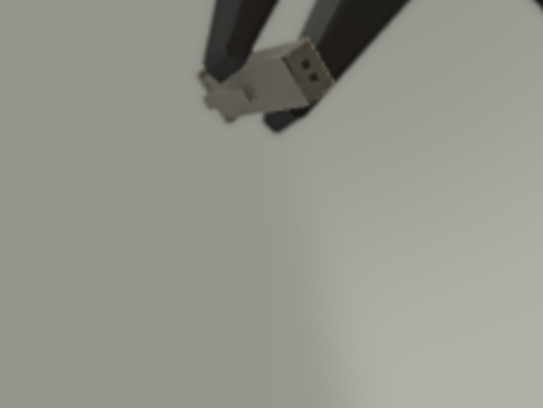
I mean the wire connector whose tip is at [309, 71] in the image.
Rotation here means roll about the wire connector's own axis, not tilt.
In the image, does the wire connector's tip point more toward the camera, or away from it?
Toward

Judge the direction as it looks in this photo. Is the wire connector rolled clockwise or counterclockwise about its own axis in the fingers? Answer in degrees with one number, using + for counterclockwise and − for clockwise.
-16

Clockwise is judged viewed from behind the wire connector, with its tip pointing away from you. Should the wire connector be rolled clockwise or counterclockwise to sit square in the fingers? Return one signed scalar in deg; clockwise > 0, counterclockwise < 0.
16
